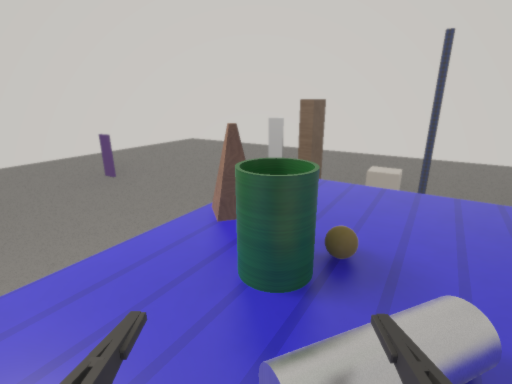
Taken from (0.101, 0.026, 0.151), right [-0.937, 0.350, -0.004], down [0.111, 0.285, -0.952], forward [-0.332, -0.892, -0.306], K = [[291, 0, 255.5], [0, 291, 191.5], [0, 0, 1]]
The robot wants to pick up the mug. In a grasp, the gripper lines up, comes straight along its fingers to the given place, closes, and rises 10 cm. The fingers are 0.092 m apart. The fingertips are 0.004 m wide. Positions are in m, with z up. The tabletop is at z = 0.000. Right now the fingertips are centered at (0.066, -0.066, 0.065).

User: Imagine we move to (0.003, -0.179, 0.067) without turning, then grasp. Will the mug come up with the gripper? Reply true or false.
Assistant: true

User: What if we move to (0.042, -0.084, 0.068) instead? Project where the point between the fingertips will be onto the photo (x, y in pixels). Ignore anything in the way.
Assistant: (289, 275)

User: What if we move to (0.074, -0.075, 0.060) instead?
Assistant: (232, 317)

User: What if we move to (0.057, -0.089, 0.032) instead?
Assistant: (258, 335)

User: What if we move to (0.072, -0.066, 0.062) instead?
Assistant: (244, 327)

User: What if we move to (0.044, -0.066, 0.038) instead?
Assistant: (301, 351)

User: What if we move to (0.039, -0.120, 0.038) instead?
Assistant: (267, 284)

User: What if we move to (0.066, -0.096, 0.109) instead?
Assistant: (234, 194)
